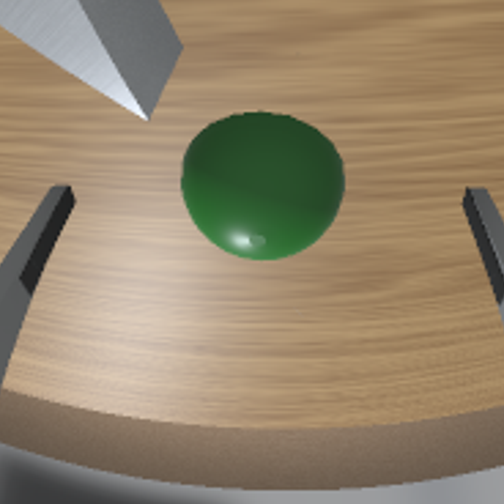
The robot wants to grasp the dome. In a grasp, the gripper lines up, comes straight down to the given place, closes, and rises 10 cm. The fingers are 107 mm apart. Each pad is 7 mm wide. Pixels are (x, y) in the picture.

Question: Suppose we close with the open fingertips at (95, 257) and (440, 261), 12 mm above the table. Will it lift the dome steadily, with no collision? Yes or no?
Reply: No
